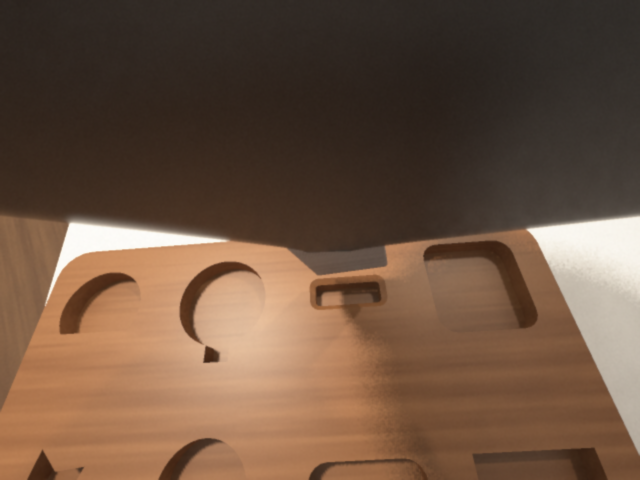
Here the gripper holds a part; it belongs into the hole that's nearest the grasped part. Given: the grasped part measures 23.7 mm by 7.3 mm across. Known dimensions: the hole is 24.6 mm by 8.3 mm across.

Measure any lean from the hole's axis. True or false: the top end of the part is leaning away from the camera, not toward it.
False
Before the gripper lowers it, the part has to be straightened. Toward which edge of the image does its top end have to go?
Right
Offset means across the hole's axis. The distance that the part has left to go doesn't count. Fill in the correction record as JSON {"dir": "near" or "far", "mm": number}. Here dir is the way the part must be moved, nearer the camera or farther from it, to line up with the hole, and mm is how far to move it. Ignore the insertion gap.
{"dir": "near", "mm": 4.7}
